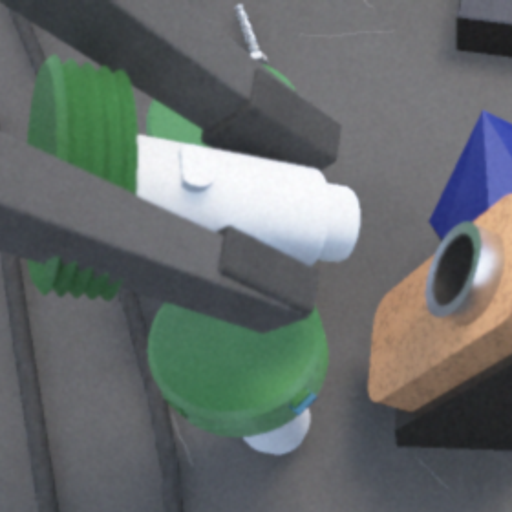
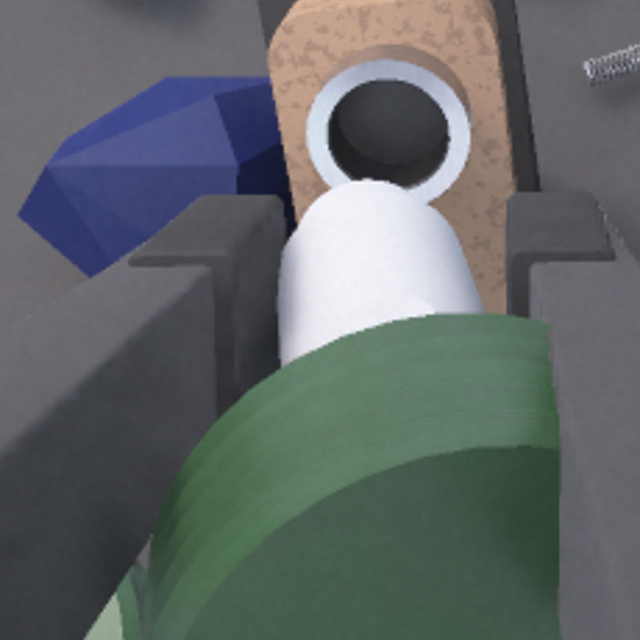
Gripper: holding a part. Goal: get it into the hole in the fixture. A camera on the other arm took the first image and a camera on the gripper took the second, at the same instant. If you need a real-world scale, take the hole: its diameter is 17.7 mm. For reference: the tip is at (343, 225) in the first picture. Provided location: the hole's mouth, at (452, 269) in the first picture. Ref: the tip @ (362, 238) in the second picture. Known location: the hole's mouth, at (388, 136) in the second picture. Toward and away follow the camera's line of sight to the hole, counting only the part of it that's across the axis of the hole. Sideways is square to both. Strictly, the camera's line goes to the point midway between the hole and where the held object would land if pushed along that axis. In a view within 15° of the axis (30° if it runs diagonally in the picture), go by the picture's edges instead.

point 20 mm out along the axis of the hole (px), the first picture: (381, 241)
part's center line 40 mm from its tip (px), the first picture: (162, 196)
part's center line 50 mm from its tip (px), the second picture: (430, 552)
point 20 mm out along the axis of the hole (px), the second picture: (372, 200)
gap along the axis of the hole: 29.9 mm
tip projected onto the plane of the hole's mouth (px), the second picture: (388, 135)
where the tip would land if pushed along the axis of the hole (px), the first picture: (452, 269)
